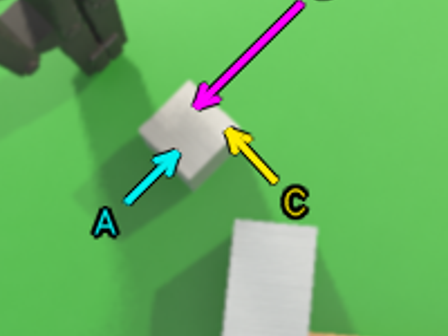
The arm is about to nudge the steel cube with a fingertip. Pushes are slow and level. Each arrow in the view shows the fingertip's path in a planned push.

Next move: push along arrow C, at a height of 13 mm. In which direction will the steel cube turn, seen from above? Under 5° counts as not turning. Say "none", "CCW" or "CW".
CCW
